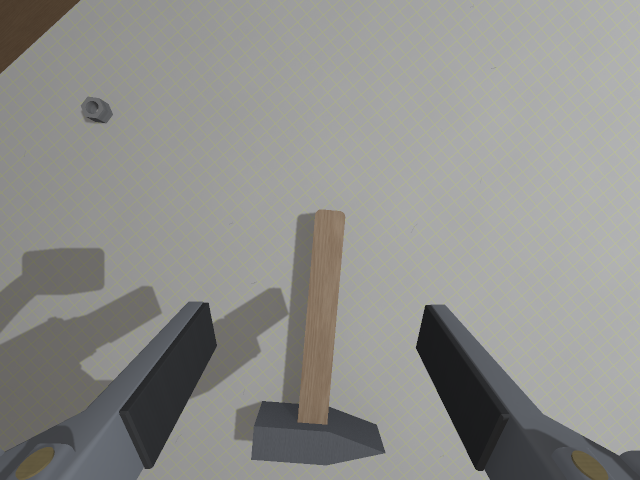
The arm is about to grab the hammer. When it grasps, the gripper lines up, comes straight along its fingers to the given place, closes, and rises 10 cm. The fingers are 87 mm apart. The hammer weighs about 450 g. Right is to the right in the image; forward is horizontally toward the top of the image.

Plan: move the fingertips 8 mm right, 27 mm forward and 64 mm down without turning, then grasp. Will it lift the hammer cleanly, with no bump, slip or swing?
No.

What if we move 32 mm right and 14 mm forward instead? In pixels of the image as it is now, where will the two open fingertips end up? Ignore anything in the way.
[290, 290] and [496, 293]

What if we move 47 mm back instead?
[214, 434] and [418, 435]

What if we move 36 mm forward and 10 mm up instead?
[199, 239] and [432, 242]

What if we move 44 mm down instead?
[246, 296] and [387, 297]
